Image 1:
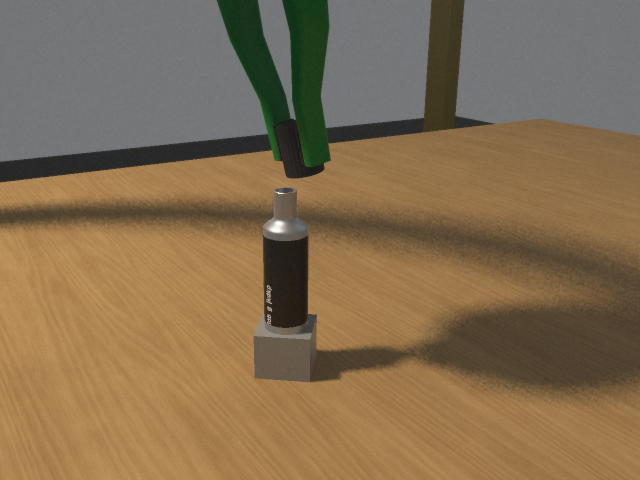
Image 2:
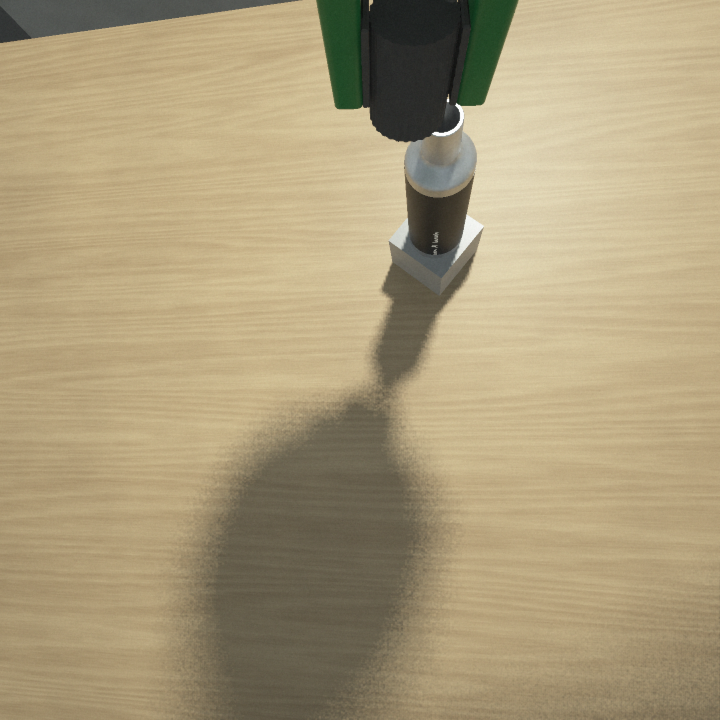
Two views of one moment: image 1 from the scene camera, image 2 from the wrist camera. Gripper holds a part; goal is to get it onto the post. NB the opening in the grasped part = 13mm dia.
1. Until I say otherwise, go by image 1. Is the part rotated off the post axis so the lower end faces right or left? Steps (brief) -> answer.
Lower end at (305,172)
20 mm back along its center line: (296,130)
If it were straight, that would be at (305,129)
The difference has a component of 8.7 px left
At about 2.19 px/mm, that's 8.7 / 2.19 = 4.0 mm
Its top leans asin(4.0 / 20) = 12° that way, so its lower end points right
Answer: right
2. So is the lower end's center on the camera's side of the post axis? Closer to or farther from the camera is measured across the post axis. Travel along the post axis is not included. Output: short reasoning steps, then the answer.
Image 1: lower end at (305,172), post at (285,190)
Image 2: lower end at (407,113), post at (442,117)
Let g be the gap along the axis, d the offset away from image 1's camera, and s the offset to the right in image 1
s ≈ 9.5 mm
In image 1 it looks 8.3 mm out along the axis: 0.96 g + 0.26 d = 8.3
In image 2 it looks -8.8 mm across the axis (right is positive): 0.9 d - 0.44 s = -8.8
Solving: g = 10.0 mm, d = -5.1 mm
Answer: yes
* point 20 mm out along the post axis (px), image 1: (285,148)
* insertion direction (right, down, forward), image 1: [-0.01, 0.94, 0.33]
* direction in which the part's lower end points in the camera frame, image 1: [0.19, 0.92, 0.34]
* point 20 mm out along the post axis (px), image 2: (446,56)
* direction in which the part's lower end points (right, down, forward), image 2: [0.05, 0.32, 0.95]
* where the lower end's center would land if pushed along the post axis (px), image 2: (408,138)
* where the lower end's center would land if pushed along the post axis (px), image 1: (305,193)
